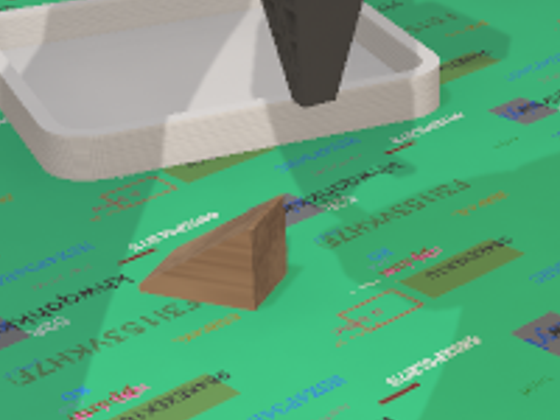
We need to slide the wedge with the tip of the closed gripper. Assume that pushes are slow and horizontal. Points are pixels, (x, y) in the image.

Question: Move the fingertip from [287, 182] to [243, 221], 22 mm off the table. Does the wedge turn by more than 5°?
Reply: No.
